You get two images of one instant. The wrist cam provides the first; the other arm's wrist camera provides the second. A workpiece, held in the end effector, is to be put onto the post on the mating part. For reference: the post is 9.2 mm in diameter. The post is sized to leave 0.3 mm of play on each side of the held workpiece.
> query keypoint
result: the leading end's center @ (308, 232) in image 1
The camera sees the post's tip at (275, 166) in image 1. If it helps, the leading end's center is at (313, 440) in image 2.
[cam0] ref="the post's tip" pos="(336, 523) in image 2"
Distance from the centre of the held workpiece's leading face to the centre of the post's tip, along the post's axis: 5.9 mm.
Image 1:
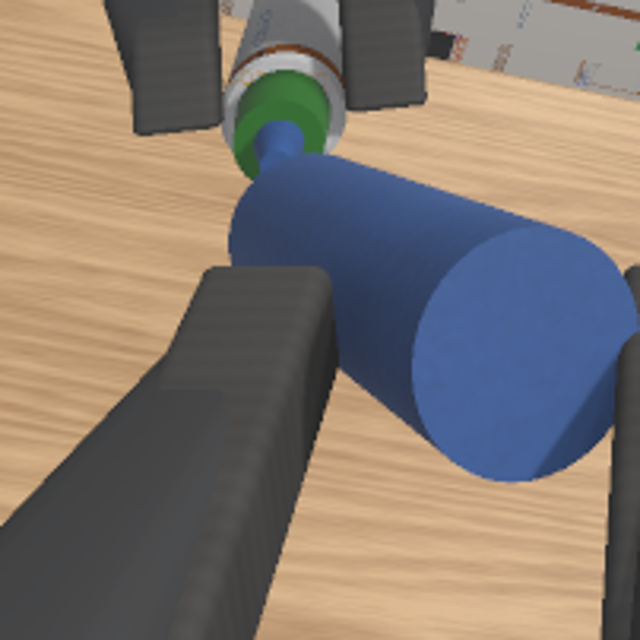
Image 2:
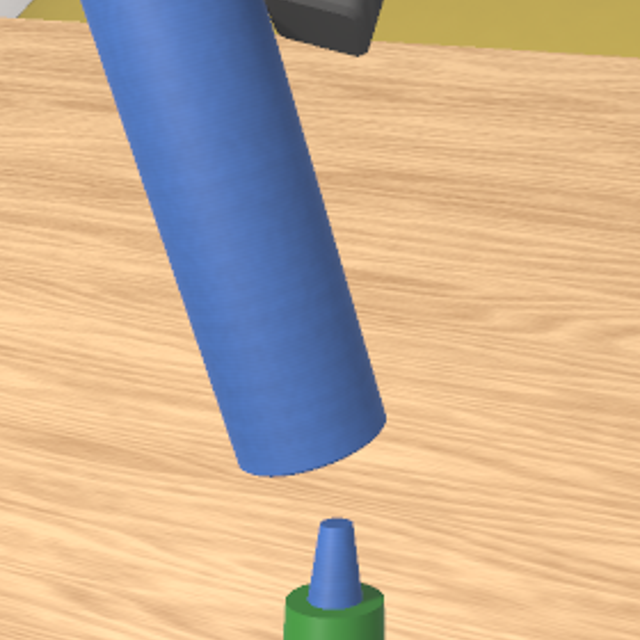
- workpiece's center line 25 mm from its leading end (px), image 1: (392, 278)
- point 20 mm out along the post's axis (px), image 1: (262, 248)
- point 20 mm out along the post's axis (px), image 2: (340, 286)
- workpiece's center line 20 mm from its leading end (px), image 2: (244, 223)
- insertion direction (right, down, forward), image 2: [-0.03, 0.99, 0.11]
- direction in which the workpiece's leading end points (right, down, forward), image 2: [0.24, 0.93, 0.28]
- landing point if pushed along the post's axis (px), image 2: (312, 506)
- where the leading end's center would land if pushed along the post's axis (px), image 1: (309, 208)
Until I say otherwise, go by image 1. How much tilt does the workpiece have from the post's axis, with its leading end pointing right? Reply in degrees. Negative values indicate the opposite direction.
-13.5
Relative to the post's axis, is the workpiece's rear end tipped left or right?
right
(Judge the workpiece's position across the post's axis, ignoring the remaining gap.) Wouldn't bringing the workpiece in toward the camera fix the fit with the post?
Yes
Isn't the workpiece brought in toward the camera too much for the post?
No
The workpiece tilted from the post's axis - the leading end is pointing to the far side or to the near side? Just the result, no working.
far side
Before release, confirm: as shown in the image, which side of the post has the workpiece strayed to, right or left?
Right
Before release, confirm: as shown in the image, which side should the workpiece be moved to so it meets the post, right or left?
Left
